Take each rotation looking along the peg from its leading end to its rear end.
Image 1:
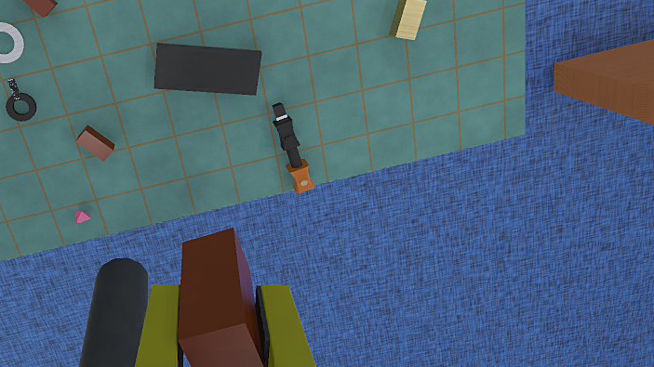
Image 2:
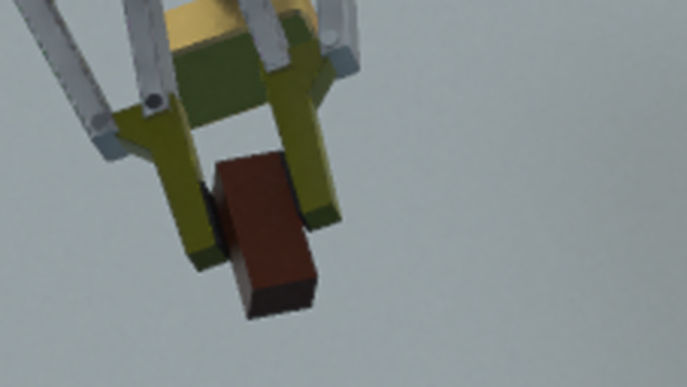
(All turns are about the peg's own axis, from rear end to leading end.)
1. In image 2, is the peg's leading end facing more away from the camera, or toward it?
Toward

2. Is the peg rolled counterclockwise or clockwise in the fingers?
Clockwise
